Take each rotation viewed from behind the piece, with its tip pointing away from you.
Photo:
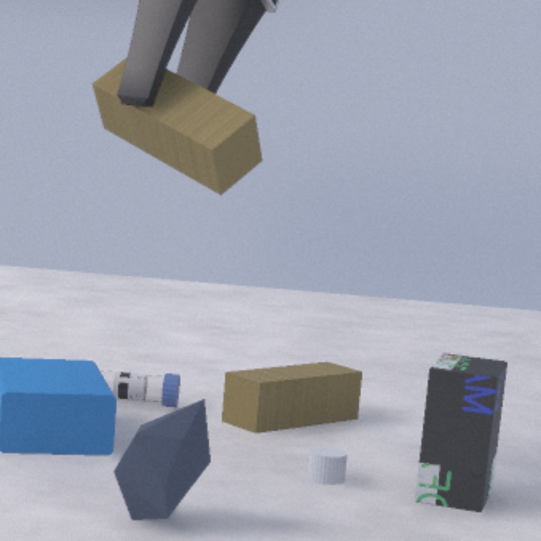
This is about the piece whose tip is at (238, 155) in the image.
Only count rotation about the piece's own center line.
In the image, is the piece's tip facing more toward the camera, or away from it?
Toward
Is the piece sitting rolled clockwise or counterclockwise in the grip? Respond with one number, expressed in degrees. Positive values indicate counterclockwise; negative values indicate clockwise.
21
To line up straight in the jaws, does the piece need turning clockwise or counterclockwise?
Clockwise
